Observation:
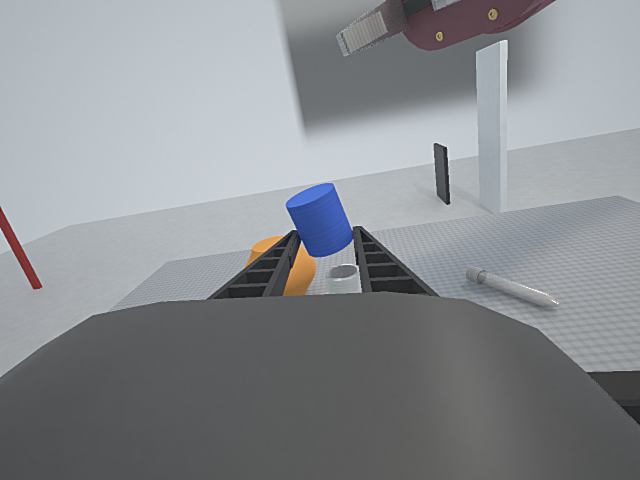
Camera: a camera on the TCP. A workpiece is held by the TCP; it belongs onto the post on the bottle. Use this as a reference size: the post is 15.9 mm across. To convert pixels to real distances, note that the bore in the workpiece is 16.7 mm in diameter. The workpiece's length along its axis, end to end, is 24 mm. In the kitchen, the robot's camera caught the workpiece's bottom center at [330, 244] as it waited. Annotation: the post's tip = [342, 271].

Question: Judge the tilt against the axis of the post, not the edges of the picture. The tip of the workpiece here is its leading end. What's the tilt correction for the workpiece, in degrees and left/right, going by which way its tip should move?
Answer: 12° left
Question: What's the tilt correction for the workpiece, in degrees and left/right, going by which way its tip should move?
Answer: 12° left
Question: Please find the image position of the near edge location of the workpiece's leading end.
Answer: [332, 254]
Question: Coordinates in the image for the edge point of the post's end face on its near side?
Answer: [344, 279]
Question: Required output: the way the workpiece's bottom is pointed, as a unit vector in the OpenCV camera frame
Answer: [0.38, 0.84, 0.38]
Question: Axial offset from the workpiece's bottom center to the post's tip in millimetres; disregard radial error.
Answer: 13.0 mm
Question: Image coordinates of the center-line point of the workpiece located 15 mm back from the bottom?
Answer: [317, 213]
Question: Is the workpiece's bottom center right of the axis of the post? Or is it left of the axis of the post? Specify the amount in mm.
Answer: 2.8 mm left
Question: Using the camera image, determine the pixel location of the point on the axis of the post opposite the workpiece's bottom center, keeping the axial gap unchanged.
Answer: [337, 244]
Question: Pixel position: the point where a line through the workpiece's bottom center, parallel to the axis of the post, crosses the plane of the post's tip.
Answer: [335, 270]
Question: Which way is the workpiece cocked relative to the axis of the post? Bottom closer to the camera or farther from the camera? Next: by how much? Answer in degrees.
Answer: 3 deg farther
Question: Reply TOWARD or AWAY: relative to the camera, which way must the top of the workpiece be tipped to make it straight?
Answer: AWAY
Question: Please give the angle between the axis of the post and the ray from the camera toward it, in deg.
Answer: 64
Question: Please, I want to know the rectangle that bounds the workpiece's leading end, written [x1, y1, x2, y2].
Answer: [308, 231, 354, 257]
